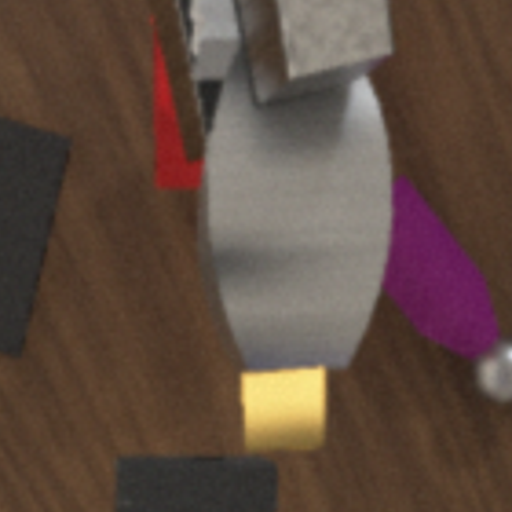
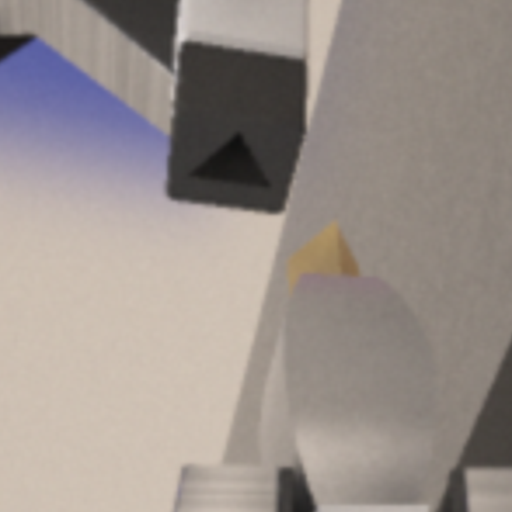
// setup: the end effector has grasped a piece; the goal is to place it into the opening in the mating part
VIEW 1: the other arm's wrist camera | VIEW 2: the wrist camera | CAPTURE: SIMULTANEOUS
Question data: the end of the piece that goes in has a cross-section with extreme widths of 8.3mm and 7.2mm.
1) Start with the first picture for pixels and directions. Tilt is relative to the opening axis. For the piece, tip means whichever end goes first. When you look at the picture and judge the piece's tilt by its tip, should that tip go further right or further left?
The tip should go further left.
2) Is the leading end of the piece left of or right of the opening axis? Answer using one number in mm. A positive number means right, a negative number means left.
+9.4
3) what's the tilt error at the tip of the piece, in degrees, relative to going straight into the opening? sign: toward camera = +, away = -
+4°
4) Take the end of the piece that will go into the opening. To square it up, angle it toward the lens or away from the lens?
Away from the lens
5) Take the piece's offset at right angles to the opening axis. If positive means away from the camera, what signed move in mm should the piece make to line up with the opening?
-12.8 mm
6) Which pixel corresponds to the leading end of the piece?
(293,449)
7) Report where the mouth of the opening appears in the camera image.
(193,458)
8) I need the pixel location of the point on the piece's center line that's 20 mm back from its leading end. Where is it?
(289,236)
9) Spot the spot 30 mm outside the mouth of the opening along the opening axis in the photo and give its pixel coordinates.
(201,88)
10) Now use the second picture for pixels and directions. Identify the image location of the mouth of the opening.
(233,166)
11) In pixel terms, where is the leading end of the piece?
(327,247)
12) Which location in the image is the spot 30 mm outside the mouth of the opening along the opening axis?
(220,433)
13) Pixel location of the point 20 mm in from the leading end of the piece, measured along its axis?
(341,402)
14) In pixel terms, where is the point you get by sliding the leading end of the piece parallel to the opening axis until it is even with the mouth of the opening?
(327,244)
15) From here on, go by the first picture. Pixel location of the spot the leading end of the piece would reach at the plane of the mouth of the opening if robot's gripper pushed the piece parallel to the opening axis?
(293,453)
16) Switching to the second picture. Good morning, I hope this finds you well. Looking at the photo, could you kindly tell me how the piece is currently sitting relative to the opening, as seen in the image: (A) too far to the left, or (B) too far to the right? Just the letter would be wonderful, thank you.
B
